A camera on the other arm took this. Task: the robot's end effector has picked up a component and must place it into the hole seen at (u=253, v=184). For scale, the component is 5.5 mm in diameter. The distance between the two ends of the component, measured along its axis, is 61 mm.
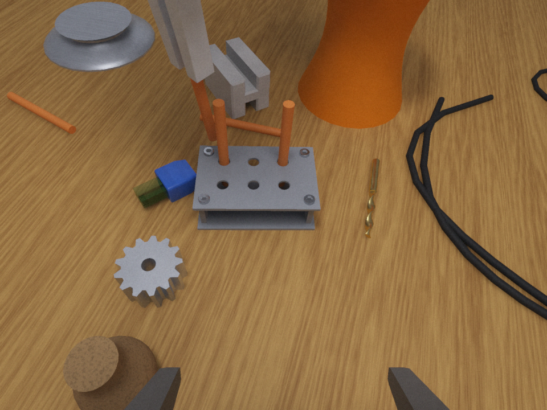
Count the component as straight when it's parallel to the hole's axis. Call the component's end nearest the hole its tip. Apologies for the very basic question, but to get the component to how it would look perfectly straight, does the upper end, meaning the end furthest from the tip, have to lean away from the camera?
Yes
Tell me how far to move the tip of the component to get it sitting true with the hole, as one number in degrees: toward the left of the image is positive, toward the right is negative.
6°
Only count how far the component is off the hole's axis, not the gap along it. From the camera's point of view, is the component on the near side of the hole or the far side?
The far side.
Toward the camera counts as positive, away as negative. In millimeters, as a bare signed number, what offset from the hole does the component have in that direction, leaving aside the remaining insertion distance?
-29.0
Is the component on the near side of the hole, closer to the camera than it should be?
No
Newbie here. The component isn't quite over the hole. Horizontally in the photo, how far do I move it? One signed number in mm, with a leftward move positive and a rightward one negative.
-20.3 mm
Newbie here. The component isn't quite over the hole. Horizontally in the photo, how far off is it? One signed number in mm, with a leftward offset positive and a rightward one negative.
+20.3 mm
